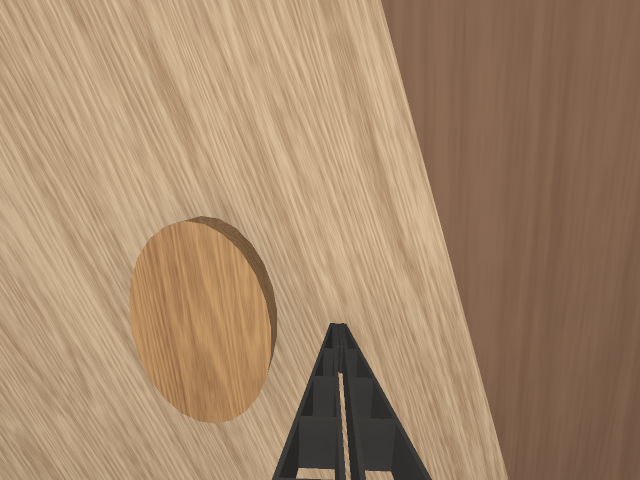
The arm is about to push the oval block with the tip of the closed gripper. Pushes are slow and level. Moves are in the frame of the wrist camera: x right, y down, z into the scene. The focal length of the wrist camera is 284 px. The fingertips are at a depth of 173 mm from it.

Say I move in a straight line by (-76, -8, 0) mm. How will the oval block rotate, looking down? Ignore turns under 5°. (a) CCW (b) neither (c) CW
b

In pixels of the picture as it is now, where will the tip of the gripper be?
(212, 321)

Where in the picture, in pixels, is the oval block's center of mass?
(208, 321)

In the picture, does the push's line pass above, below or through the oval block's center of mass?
Through it

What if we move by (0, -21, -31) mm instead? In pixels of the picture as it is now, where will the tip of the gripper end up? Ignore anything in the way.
(341, 314)

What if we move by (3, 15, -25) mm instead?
(345, 379)
